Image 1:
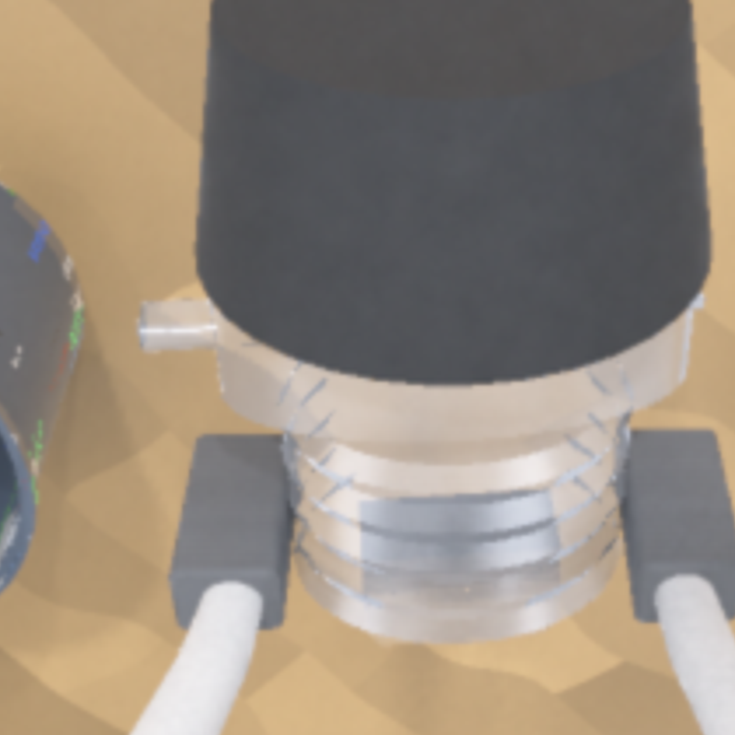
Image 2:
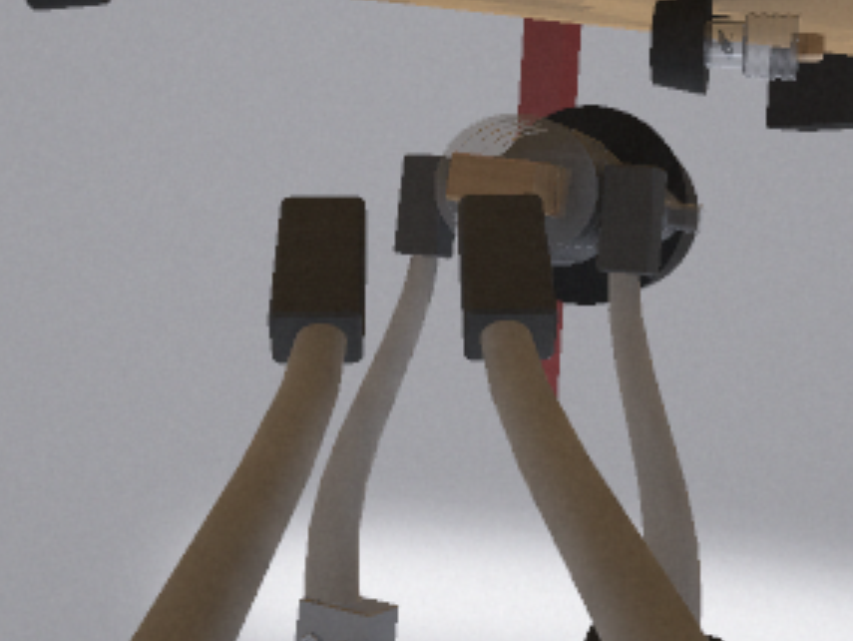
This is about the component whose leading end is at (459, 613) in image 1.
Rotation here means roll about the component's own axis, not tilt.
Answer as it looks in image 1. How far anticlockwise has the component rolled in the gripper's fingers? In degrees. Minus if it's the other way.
+4
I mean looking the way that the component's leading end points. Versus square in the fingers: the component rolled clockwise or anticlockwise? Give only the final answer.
anticlockwise
